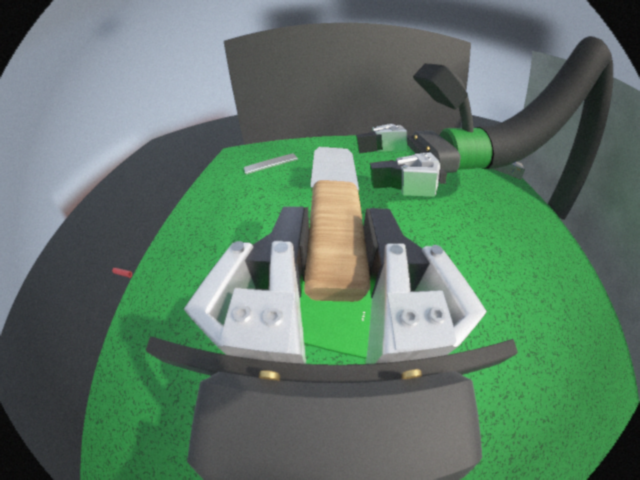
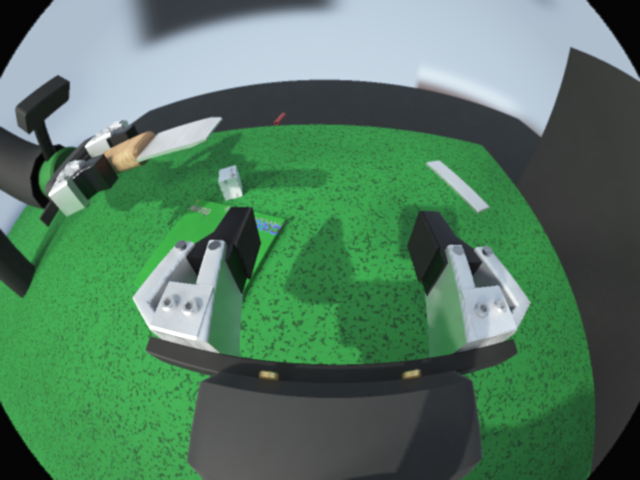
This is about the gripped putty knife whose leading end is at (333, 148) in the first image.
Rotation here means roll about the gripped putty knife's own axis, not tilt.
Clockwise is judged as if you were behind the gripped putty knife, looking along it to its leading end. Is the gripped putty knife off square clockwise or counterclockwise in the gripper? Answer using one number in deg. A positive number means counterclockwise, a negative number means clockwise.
-3
